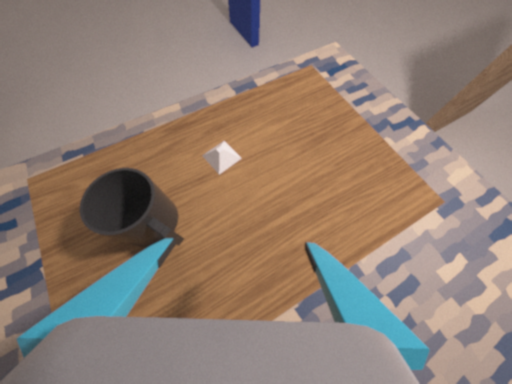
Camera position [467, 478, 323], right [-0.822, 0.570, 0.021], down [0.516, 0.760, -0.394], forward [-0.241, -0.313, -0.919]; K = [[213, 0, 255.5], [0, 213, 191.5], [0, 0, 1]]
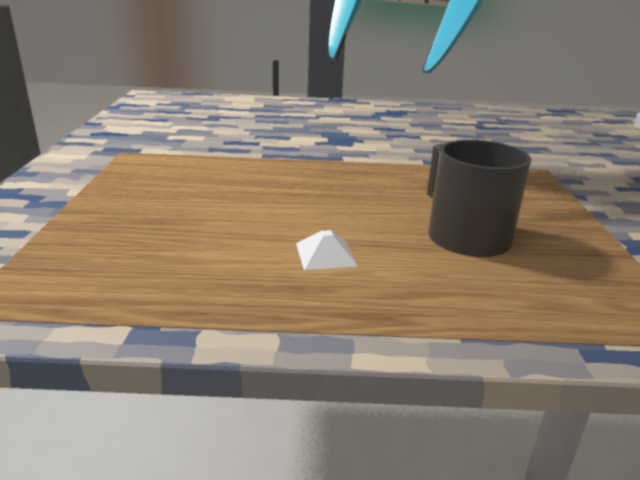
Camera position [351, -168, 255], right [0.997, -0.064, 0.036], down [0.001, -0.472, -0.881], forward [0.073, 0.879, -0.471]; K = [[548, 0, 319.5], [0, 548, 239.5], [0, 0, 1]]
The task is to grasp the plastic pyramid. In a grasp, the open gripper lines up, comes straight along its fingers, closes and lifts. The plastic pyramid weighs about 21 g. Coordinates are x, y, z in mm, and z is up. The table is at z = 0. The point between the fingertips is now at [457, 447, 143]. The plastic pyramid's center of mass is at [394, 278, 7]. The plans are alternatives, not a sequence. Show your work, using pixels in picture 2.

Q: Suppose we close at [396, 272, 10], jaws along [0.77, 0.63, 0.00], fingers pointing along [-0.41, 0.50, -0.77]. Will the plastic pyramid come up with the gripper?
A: Open fingertips: [283, 268] and [368, 232]
Their height above the table: 10 mm
Way in: clear.
The fingers overlap it by 10 mm from their tips.
They meet a corner or a slope.
That's too steep for friction to hold.
Answer: No

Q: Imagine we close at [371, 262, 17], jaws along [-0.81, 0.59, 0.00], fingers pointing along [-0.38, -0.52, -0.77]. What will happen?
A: Open fingertips: [255, 230] and [354, 264]
Their height above the table: 17 mm
Way in: clear.
Between the pads: nothing. They close 5 mm to the side of it.
Answer: The fingers miss it, and close on air.

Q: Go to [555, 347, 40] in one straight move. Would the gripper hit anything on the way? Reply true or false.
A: Path of the gripper's tip: [377, 64] to [477, 187]
Height above the table: 143 mm to 40 mm
After 101 mm, a finger hits the mug at [491, 143].
Answer: true

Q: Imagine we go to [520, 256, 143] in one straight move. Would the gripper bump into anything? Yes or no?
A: Path of the gripper's tip: [377, 64] to [492, 112]
Height above the table: 143 mm to 143 mm
Nothing is in the way.
Answer: No

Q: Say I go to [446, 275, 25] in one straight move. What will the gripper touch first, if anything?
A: Path of the gripper's tip: [377, 64] to [383, 232]
Height above the table: 143 mm to 25 mm
After 100 mm, a finger hits the mug at [441, 147].
Answer: The mug
